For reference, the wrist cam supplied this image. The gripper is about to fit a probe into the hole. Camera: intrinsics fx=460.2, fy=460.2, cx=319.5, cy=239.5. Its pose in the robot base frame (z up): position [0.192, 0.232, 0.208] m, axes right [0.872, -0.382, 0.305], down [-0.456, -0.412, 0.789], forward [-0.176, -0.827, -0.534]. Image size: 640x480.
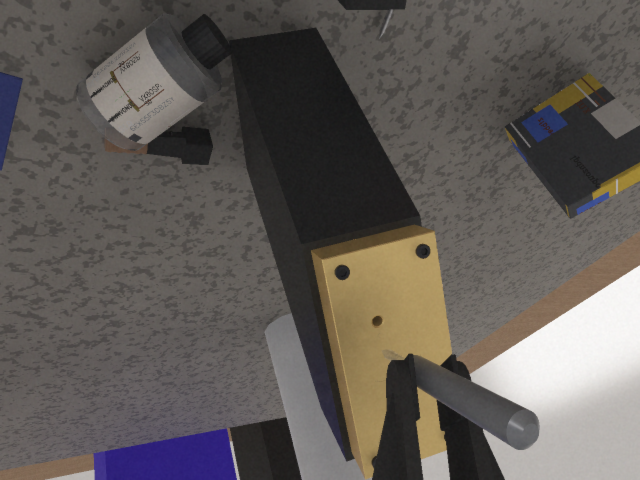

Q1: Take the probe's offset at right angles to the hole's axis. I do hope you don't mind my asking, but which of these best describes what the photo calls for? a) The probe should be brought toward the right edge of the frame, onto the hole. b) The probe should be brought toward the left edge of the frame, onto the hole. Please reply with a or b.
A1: a
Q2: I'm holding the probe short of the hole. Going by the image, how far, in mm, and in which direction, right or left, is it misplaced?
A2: 3.1 mm, left
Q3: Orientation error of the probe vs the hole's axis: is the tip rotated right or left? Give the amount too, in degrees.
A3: Left, 3°
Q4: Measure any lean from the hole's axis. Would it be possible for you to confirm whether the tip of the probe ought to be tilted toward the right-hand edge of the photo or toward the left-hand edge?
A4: It ought to be tilted toward the right-hand edge.
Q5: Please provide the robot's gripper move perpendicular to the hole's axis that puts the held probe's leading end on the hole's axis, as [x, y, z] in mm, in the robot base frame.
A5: [4.9, 0.9, -2.9]
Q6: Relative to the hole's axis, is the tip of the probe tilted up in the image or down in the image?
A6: Down
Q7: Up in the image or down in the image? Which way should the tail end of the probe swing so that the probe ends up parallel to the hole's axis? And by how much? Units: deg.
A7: Down, 9°
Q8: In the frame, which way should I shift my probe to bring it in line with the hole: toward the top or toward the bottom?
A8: top
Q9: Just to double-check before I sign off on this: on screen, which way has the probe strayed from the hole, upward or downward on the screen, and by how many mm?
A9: Downward, 4.8 mm
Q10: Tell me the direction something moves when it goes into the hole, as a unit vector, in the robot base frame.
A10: [-0.30, -0.63, -0.71]
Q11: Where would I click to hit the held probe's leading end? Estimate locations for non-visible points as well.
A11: (382, 350)
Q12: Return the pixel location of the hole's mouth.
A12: (377, 321)
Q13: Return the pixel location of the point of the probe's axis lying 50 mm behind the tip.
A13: (489, 410)
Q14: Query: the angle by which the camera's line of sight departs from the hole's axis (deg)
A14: 29°
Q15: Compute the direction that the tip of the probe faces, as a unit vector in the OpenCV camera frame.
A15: [-0.30, -0.01, 0.96]
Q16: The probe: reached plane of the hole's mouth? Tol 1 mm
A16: No
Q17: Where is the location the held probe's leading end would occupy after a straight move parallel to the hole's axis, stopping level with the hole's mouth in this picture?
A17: (368, 336)
